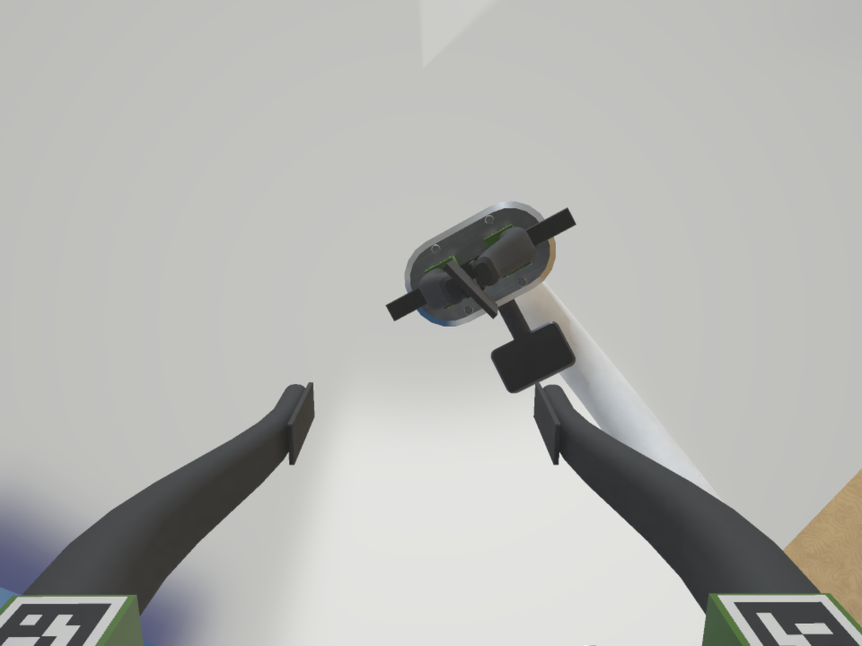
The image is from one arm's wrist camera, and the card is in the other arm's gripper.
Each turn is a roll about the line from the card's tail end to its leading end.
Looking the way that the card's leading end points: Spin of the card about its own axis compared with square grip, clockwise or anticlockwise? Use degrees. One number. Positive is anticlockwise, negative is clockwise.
-17
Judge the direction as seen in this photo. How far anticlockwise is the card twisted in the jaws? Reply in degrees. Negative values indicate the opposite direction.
+17
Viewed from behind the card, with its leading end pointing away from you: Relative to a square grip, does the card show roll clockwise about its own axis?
Yes
